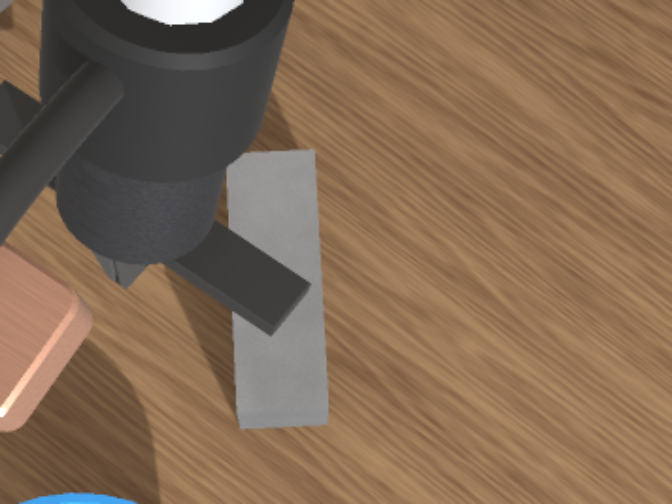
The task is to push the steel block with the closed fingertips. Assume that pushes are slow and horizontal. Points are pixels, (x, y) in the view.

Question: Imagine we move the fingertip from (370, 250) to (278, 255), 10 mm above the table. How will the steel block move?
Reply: It slides, and turns counterclockwise by about 25° (seen from above).
